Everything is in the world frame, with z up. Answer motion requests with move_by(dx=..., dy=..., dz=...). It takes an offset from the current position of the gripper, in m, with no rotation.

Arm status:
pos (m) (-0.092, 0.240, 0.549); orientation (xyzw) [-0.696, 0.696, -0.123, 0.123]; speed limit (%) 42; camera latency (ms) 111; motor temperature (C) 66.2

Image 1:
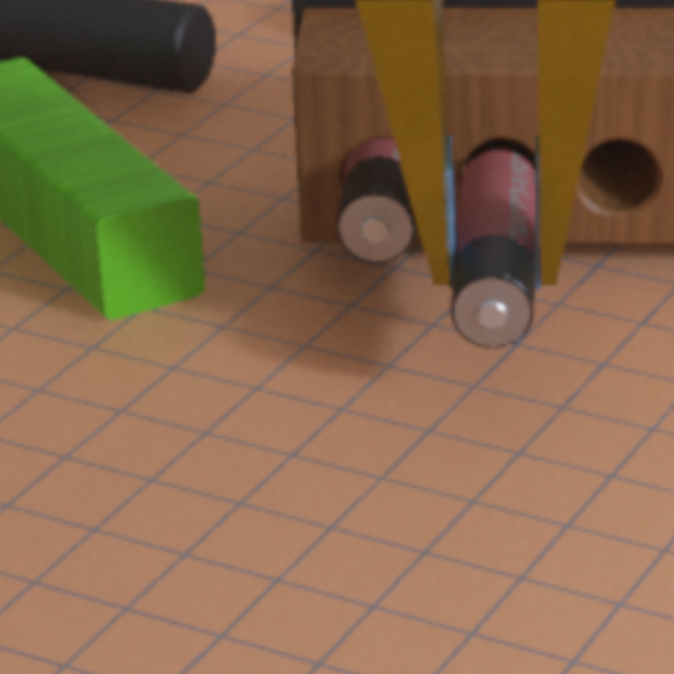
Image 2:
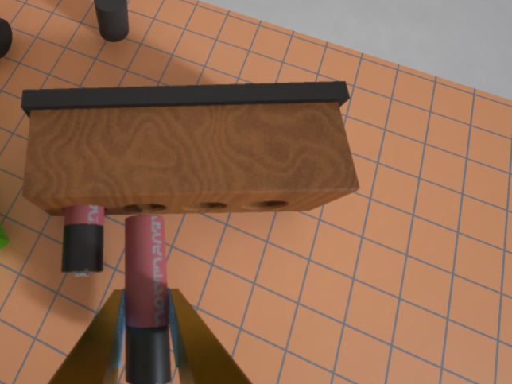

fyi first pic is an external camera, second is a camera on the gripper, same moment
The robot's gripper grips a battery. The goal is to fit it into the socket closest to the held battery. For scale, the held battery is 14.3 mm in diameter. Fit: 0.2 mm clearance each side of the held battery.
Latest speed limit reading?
42%
